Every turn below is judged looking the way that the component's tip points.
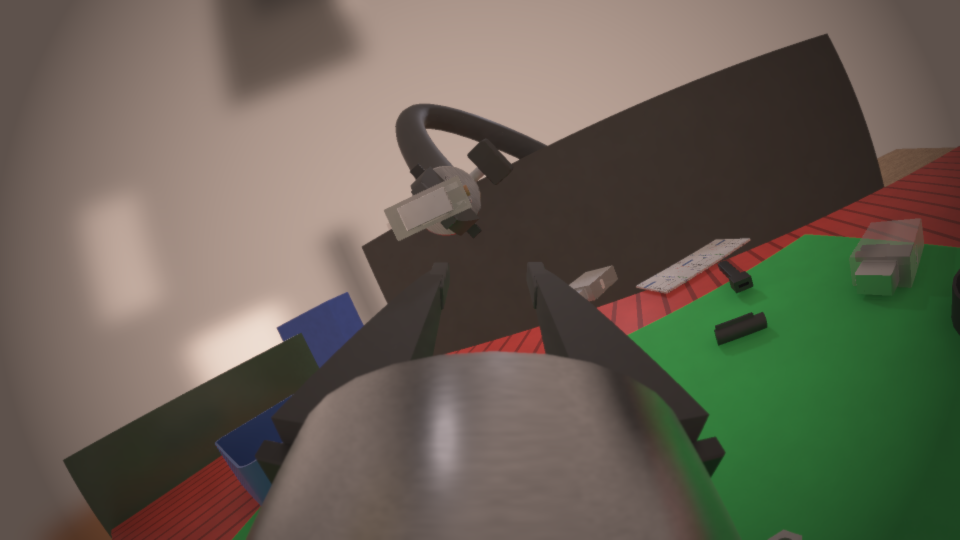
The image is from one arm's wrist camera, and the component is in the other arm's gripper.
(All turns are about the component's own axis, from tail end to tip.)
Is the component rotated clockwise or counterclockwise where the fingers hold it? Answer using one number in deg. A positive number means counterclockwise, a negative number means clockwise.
+19
